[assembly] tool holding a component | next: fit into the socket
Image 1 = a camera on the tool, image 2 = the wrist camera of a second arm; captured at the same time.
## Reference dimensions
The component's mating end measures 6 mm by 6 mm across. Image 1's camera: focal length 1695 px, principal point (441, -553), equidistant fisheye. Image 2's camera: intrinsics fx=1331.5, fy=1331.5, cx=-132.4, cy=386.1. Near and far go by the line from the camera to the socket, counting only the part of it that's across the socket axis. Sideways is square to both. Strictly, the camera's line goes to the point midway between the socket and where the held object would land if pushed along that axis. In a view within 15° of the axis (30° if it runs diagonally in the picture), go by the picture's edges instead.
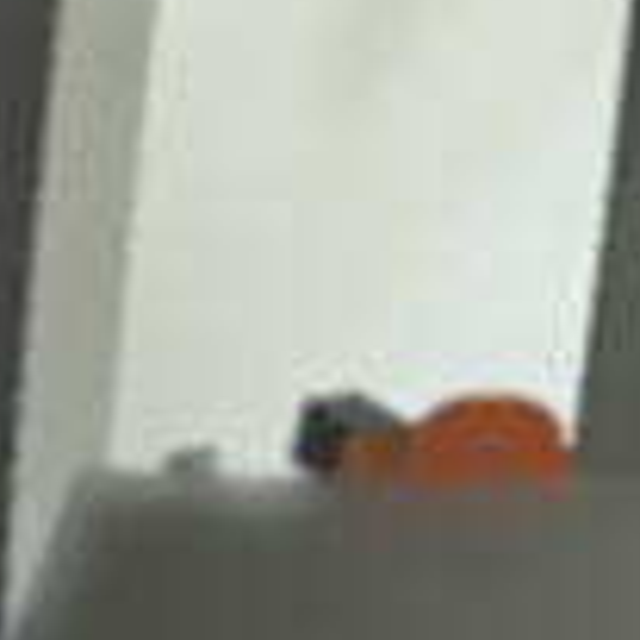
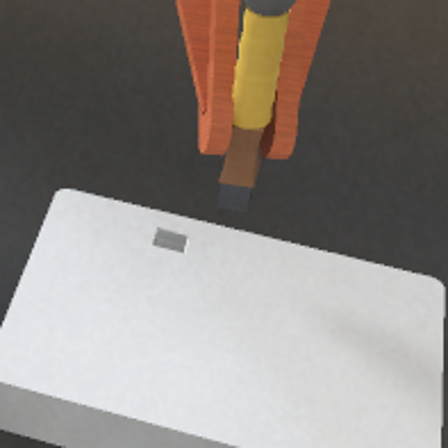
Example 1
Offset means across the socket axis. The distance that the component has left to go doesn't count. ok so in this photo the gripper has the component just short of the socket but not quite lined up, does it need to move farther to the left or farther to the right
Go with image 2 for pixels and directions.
farther to the left
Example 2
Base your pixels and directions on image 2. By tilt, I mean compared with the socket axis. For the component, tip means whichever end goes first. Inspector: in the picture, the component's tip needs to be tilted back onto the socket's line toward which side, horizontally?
Left
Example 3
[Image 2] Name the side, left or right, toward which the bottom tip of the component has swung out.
right
